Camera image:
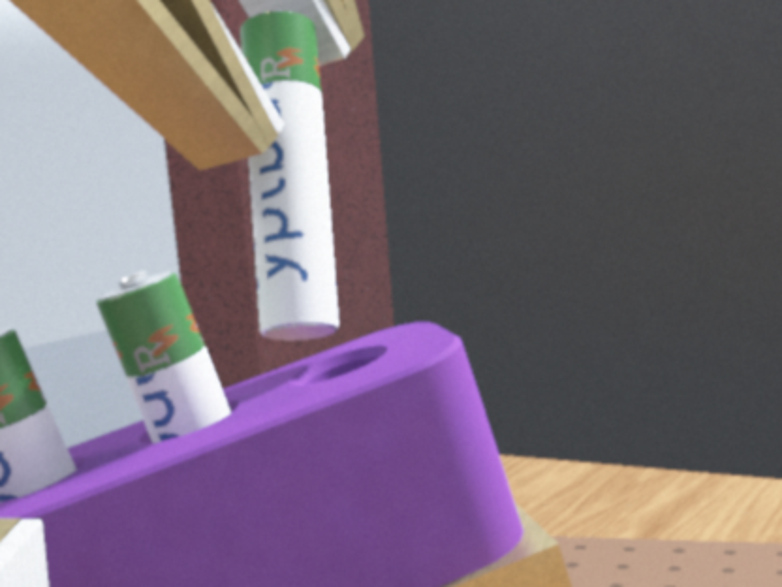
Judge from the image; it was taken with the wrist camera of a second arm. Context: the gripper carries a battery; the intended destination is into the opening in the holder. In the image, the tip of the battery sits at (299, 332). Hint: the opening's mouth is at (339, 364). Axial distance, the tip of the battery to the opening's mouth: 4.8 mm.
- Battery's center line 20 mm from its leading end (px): (289, 190)
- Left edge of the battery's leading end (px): (262, 335)
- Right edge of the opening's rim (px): (378, 350)
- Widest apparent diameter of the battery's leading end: 75 px
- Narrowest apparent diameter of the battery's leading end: 15 px
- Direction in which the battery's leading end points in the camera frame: [0.09, 0.99, -0.15]
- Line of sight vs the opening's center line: 78°
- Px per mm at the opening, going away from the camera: 1.6
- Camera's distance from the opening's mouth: 15.1 cm
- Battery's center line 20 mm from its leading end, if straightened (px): (247, 190)
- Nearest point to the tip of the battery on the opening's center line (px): (326, 330)
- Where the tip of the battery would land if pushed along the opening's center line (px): (312, 366)
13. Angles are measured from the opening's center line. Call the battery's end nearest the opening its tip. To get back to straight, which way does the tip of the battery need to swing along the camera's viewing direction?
Away from the camera
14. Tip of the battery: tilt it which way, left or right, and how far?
15° to the right
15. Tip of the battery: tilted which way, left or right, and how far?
15° to the left
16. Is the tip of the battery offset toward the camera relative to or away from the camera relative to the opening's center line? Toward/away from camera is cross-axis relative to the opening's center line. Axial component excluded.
Away
